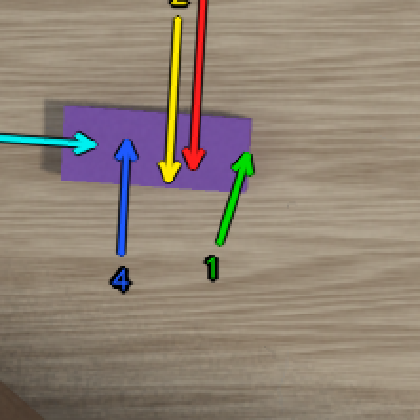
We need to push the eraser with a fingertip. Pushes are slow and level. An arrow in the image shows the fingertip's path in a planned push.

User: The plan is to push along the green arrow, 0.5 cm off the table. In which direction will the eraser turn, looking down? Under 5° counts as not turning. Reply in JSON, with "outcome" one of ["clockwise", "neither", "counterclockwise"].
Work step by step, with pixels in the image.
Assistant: The push goes from (219, 243) to (246, 155).
In the image, it goes mostly up.
The center of mass is at (157, 148).
The push's line passes right of the center of mass.
Pushing up, right of the center of mass, turns it counterclockwise.
Answer: {"outcome": "counterclockwise"}
